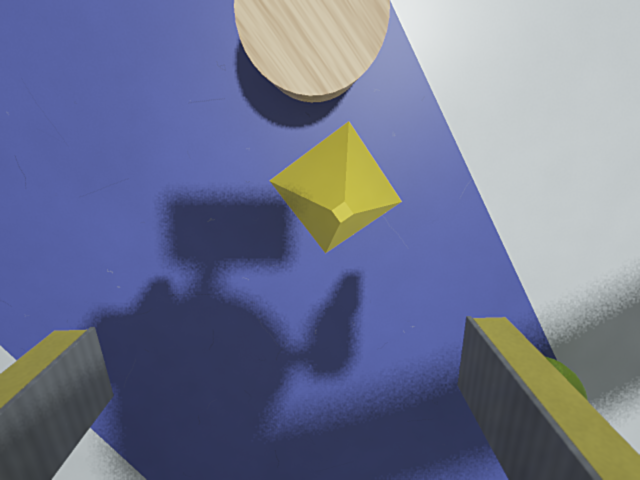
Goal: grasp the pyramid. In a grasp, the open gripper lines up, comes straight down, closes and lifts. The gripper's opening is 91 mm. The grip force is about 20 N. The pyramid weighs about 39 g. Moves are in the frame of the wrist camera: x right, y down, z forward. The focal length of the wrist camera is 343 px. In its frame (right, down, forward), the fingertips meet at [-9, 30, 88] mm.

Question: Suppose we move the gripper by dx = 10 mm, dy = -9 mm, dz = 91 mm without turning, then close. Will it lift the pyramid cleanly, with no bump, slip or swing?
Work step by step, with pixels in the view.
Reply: Open fingertips: [234, 283] and [409, 278]
Their height above the table: 18 mm
Way in: clear.
Between the pads: nothing. They close 10 mm to the side of it.
Answer: No.

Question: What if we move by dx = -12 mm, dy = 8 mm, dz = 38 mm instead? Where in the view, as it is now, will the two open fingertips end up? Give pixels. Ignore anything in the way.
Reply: [137, 348] and [385, 340]

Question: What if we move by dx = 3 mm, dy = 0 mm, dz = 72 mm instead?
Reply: [208, 306] and [403, 301]

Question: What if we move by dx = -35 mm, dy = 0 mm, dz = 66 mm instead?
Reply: [118, 309] and [322, 303]
